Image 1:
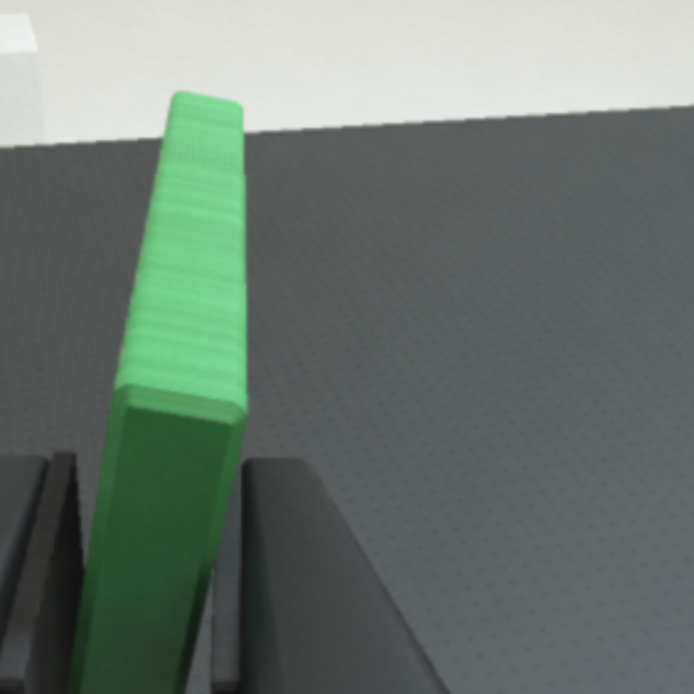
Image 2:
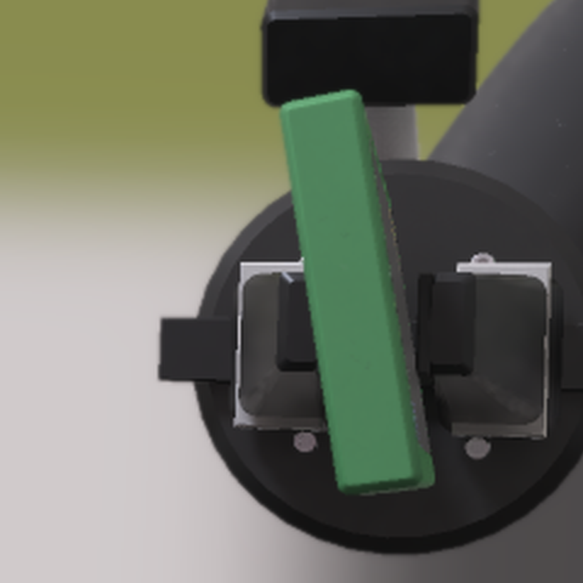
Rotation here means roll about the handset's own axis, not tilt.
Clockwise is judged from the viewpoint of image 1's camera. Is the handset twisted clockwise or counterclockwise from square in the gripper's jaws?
Clockwise
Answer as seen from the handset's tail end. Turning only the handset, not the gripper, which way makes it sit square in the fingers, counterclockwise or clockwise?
Counterclockwise
